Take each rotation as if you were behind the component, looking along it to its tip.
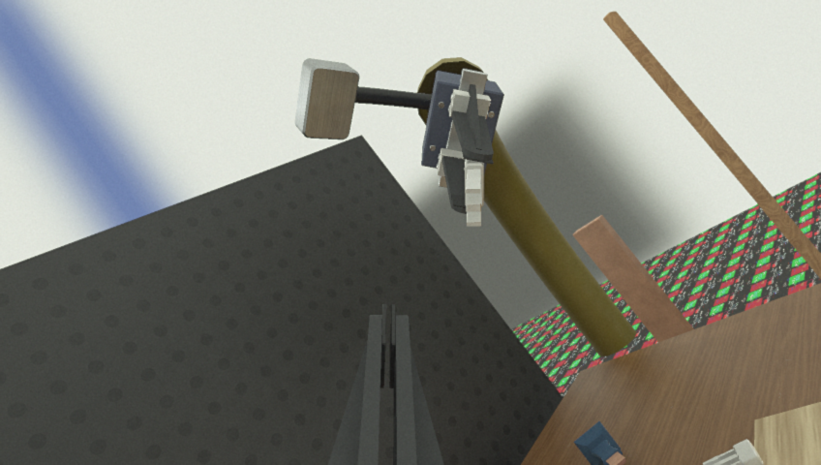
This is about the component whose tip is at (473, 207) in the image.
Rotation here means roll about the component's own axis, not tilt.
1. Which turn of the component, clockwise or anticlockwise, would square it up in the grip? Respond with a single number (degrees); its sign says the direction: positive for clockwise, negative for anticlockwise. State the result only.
-13.8
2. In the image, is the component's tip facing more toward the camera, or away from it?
toward
